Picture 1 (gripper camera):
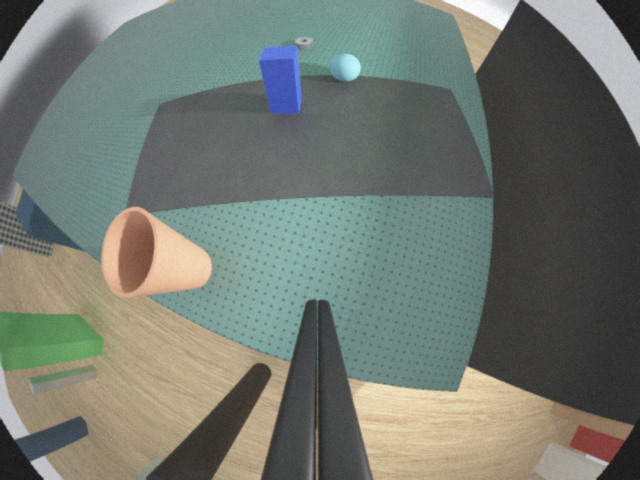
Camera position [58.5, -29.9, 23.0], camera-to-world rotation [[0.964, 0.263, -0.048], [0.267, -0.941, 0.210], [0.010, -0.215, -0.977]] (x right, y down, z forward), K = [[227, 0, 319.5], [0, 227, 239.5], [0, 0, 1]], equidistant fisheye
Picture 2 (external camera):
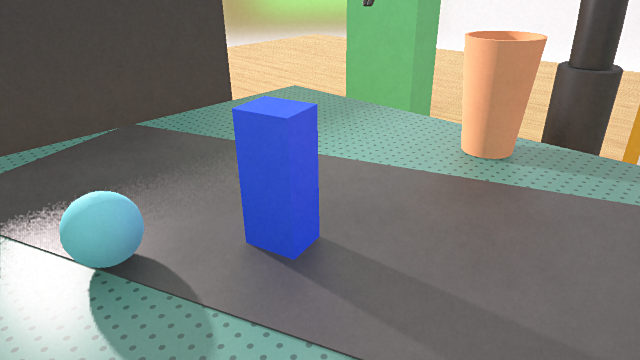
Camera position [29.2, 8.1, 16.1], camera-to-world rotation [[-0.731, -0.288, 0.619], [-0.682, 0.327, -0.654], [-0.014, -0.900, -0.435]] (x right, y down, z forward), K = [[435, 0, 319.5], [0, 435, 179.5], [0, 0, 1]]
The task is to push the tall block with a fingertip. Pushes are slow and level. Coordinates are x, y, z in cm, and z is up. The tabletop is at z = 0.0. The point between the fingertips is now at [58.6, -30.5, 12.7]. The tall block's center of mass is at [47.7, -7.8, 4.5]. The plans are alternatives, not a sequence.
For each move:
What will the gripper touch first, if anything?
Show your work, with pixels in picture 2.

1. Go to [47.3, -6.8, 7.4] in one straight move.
Path of the gripper's tip: [367, 5] to [267, 140]
Height above the table: 12.7 cm to 7.4 cm
After 23.9 cm, a finger hits the tall block at [279, 114].
Answer: The tall block

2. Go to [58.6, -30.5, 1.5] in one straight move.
Path of the gripper's tip: [367, 5] to [363, 110]
Height above the table: 12.7 cm to 1.5 cm
Nothing is in the way.
Answer: Nothing

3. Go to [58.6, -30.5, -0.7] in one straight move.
Path of the gripper's tip: [367, 5] to [363, 128]
Height above the table: 12.7 cm to -0.7 cm
After 12.6 cm, a finger hits the table at [366, 123].
Answer: The table

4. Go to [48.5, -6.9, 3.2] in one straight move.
Path of the gripper's tip: [367, 5] to [261, 198]
Height above the table: 12.7 cm to 3.2 cm
After 24.9 cm, a finger hits the tall block at [271, 168].
Answer: The tall block
